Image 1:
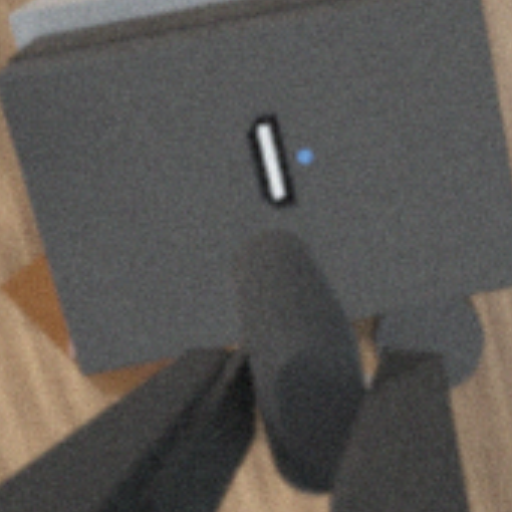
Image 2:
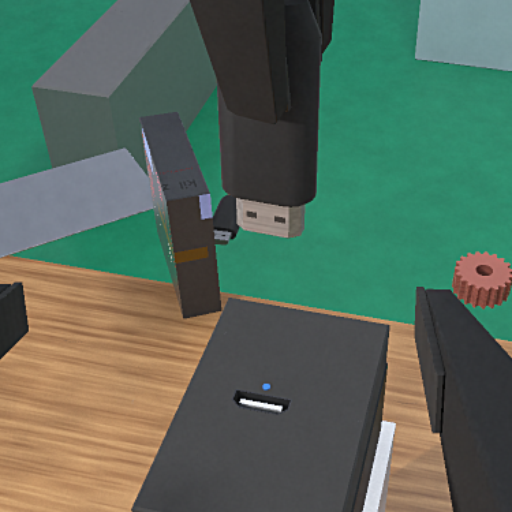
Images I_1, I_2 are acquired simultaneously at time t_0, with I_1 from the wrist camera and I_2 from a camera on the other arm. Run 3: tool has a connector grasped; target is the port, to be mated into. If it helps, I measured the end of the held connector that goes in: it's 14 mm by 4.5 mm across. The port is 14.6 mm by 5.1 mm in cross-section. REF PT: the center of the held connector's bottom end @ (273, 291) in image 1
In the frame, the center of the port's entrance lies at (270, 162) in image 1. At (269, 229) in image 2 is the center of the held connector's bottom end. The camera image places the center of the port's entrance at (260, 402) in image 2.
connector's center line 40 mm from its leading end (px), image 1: (313, 395)
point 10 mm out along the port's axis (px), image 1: (270, 176)
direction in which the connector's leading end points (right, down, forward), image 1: [-0.26, -0.31, 0.91]
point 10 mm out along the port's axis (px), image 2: (259, 377)
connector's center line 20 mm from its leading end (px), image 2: (268, 141)
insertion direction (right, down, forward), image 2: [-0.03, 0.72, 0.70]
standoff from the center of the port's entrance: 58 mm
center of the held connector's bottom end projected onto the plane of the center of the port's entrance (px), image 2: (276, 405)
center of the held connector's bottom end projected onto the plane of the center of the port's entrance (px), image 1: (276, 189)
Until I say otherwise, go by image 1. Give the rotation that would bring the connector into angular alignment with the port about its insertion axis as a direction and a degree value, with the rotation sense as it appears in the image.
anticlockwise 3 deg
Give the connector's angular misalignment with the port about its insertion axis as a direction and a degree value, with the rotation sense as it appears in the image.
clockwise 3 deg
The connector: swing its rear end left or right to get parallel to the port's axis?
left
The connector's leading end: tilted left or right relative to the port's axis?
left
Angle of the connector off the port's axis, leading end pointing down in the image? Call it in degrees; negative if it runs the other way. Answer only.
+1
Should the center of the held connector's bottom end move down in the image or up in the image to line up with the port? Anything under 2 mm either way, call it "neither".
up
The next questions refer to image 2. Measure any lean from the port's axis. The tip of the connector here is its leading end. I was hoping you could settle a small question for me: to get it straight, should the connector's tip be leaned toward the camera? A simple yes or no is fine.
No
